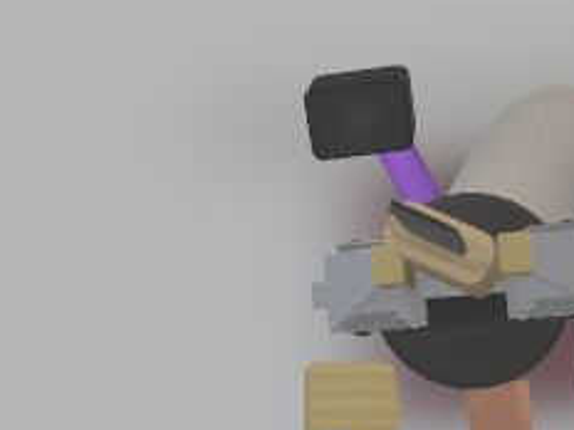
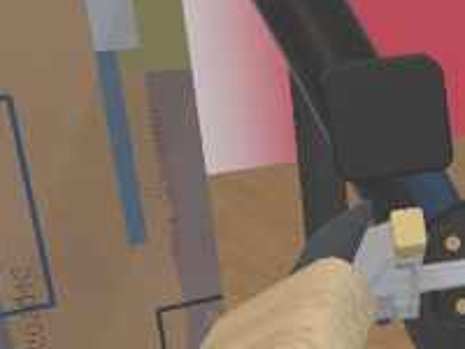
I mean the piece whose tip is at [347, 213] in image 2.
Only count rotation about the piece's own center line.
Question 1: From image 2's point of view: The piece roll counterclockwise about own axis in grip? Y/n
Yes
